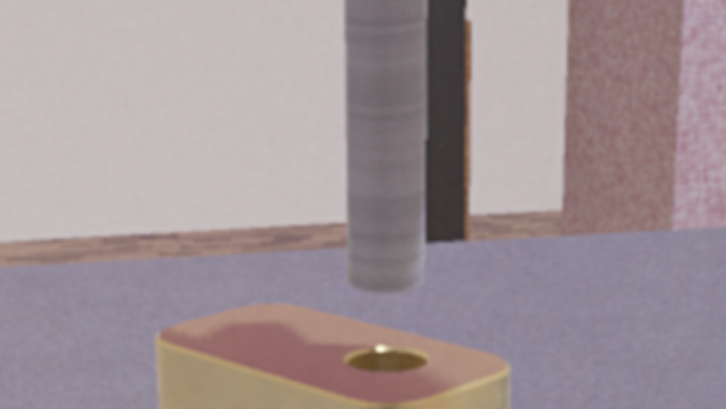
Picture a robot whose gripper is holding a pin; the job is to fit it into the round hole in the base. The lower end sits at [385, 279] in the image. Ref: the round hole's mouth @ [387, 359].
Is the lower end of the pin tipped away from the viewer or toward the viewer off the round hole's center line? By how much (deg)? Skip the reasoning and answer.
away, 6°
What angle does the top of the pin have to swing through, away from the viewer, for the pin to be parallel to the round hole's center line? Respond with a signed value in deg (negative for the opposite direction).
6
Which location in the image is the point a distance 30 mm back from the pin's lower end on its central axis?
[385, 48]
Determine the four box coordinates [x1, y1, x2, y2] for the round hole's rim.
[347, 347, 427, 371]
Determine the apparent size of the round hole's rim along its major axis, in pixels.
80 px
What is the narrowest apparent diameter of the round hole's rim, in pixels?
23 px
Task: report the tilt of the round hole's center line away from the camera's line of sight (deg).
73°
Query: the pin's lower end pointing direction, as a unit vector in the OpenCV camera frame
[0.08, 0.92, 0.39]
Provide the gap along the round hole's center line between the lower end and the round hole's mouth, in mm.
11 mm
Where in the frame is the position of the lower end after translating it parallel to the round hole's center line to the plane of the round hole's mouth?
[385, 359]
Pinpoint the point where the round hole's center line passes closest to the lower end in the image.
[386, 279]
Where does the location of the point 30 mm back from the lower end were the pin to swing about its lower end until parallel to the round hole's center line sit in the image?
[384, 44]
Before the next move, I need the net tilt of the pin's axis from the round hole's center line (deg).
6°
